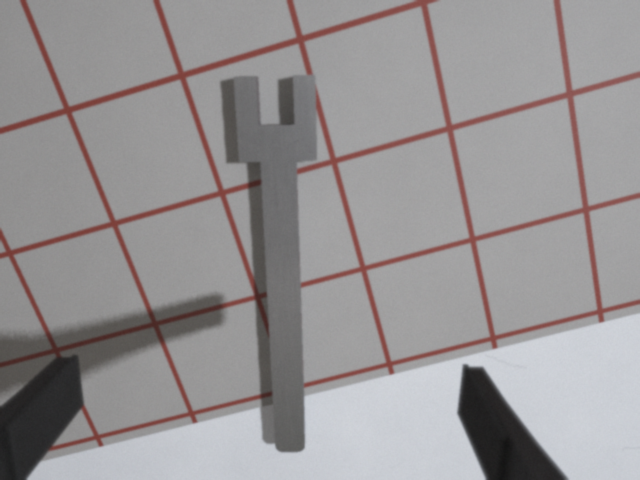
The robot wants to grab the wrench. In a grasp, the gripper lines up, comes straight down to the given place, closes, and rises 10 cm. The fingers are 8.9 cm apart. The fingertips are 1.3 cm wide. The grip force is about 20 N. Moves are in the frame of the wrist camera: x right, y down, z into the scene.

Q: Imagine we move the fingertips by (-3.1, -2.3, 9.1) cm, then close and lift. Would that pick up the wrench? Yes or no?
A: Yes

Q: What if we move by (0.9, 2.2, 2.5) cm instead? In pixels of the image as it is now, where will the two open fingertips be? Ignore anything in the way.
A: (155, 432) and (465, 439)

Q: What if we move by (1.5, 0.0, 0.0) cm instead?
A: (147, 379) and (524, 388)
